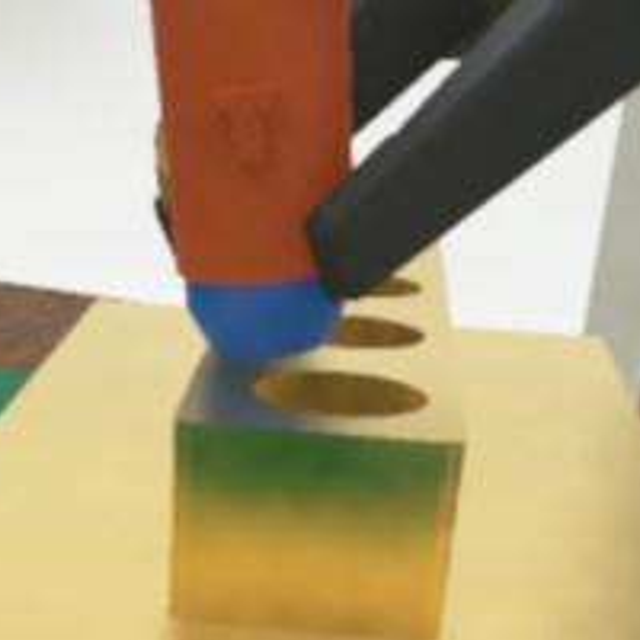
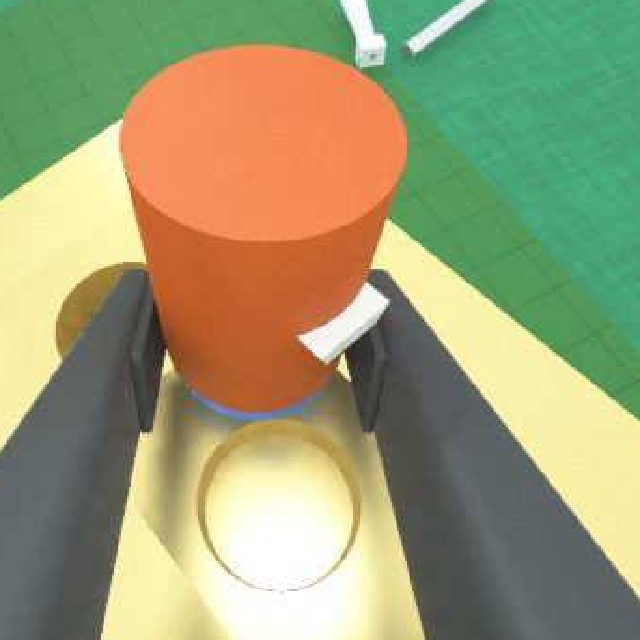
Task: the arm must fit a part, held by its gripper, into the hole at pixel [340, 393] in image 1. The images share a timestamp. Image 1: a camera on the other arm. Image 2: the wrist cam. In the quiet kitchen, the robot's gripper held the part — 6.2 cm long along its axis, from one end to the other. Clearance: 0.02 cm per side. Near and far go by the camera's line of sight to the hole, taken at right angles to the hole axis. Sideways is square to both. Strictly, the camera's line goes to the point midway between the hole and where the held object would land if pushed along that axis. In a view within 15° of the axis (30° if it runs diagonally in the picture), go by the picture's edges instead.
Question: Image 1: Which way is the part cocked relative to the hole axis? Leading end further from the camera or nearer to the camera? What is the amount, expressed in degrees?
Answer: 2.7° further

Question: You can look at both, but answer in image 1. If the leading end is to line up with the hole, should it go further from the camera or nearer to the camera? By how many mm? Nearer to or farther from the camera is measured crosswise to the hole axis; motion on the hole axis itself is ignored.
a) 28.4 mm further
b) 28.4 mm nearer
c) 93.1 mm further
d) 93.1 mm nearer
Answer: b

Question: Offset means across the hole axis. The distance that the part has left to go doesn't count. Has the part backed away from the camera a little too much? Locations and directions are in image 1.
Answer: Yes

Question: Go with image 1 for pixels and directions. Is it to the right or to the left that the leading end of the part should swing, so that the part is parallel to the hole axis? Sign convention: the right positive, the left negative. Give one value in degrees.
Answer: -7.5
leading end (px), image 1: (270, 342)
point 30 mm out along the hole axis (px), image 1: (357, 211)
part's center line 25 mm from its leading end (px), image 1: (261, 202)
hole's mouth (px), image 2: (124, 322)
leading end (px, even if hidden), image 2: (253, 362)
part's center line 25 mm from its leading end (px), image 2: (256, 298)
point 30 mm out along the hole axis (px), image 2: (82, 255)
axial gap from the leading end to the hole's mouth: 1.8 mm
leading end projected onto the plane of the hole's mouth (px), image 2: (254, 365)
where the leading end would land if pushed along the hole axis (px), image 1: (269, 351)

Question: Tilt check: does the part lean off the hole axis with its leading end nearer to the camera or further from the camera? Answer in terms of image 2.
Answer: nearer
